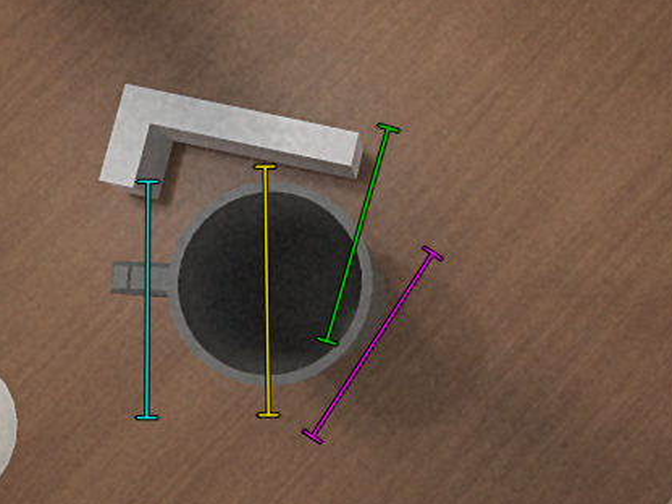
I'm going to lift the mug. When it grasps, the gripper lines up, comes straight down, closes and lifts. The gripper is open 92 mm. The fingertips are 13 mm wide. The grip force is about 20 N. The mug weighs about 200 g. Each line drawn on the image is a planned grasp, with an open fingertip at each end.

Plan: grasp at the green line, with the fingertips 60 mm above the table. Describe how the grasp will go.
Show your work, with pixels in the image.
Open fingertips: (326, 341) and (388, 128)
Way in: a finger hits the mug at (320, 357).
Answer: A finger hits the mug on the way in.
